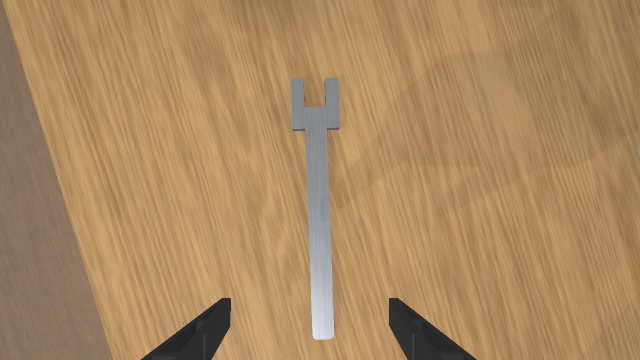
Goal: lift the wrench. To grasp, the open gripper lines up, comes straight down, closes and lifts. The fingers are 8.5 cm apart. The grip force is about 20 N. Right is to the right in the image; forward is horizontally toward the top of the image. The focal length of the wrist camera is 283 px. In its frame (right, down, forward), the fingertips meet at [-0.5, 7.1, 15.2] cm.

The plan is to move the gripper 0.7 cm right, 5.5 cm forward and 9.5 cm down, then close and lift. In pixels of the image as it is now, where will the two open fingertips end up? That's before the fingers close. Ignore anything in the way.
[269, 198] and [366, 199]

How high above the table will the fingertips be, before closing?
0.4 cm

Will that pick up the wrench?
Yes.

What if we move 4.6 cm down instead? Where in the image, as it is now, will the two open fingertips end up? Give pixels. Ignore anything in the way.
[249, 281] and [371, 281]

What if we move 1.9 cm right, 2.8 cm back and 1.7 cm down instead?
[271, 345] and [412, 344]

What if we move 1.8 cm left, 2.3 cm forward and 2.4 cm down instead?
[212, 257] and [349, 257]
